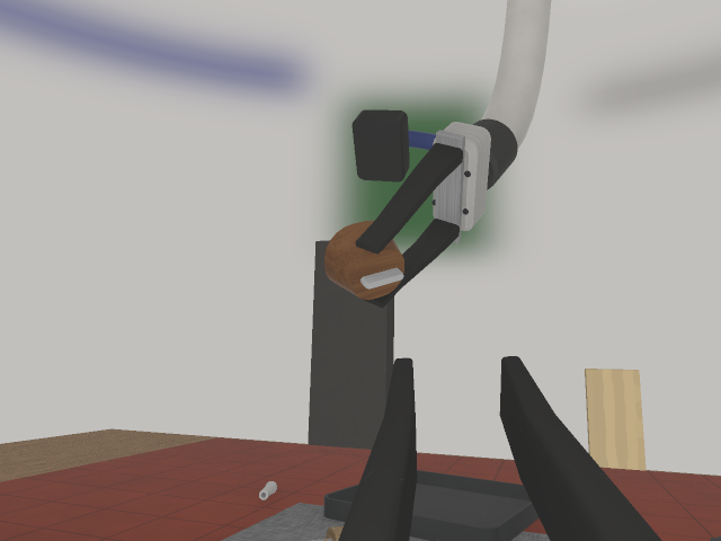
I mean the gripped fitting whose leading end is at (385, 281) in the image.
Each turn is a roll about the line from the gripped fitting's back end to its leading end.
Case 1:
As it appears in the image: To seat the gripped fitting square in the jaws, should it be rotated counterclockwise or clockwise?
counterclockwise
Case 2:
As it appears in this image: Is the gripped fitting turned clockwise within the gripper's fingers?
yes
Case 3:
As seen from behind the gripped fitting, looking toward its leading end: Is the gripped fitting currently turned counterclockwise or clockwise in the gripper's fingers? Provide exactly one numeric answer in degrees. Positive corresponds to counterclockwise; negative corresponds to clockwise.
10
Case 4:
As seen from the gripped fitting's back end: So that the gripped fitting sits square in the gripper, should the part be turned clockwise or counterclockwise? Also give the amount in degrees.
clockwise, 10°
